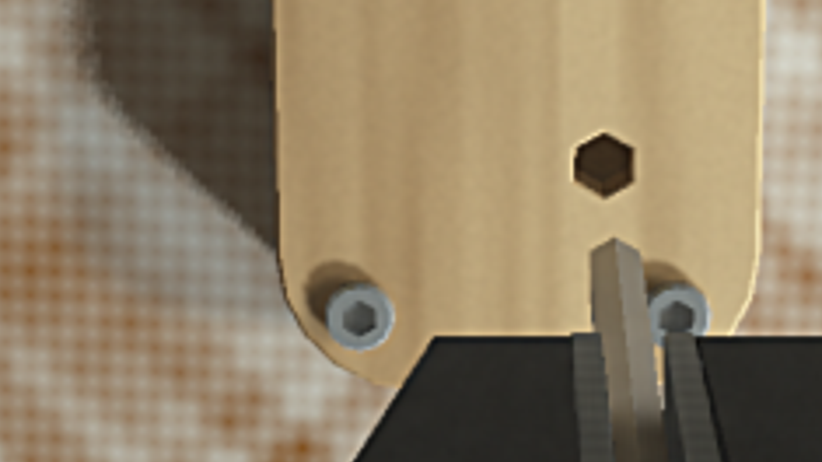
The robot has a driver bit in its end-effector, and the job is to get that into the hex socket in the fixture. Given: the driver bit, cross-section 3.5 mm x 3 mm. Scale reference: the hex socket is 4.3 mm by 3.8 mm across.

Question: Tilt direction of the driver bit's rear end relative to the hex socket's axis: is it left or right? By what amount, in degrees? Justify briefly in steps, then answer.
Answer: Leading end at (614, 264)
30 mm back along its center line: (631, 428)
If it were straight, that would be at (632, 422)
The difference has a component of 0.2 px left
At about 20.12 px/mm, that's 0.2 / 20.12 = 0.0 mm
Its rear end leans asin(0.0 / 30) = 0° that way
Final answer: 0°
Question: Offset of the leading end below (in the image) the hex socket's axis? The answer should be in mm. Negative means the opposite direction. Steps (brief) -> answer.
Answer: Leading end at (614, 264), hex socket at (603, 165)
Gap along the axis ≈ 24.1 mm
Pushed straight in, it lands at (603, 167)
Its miss has a component of 2.7 px toward the bottom of the picture
Scale that way ≈ 14.98 px/mm
Offset = 2.7 / 14.98 = 0.2 mm
Final answer: +0.2
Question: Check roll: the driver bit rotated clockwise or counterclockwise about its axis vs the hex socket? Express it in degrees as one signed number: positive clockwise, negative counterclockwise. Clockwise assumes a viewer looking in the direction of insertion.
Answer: 0
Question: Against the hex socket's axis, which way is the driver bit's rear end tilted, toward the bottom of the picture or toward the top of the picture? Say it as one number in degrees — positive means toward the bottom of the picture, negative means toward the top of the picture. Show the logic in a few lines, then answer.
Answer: Leading end at (614, 264)
30 mm back along its center line: (631, 428)
If it were straight, that would be at (632, 422)
The difference has a component of 5.6 px toward the bottom of the picture
At about 19.15 px/mm, that's 5.6 / 19.15 = 0.3 mm
Its rear end leans asin(0.3 / 30) = 1° that way, so its leading end points toward the top of the picture
Final answer: +1
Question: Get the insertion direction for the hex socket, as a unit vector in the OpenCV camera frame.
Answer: [0.00, -0.31, 0.95]
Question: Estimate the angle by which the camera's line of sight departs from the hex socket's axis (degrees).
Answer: 14
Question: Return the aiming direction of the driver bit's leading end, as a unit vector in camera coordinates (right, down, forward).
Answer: [0.00, -0.31, 0.95]
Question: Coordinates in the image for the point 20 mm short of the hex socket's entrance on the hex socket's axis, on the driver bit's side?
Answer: (612, 243)
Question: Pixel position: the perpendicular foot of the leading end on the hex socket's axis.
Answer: (614, 261)
